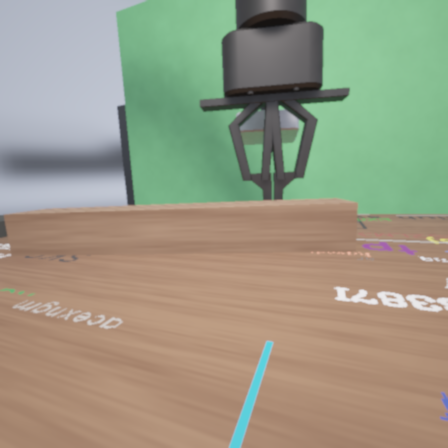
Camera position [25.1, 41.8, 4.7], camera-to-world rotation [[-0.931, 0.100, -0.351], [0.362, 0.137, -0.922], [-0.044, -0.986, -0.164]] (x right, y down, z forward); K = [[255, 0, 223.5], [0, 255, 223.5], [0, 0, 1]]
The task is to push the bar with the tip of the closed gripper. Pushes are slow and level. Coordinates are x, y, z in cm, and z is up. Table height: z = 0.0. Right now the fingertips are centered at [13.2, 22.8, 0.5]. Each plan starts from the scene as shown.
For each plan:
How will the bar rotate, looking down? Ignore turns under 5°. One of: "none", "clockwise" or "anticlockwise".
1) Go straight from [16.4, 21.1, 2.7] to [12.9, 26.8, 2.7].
clockwise
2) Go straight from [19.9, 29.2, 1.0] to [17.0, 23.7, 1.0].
anticlockwise
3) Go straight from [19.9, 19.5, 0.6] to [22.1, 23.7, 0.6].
none
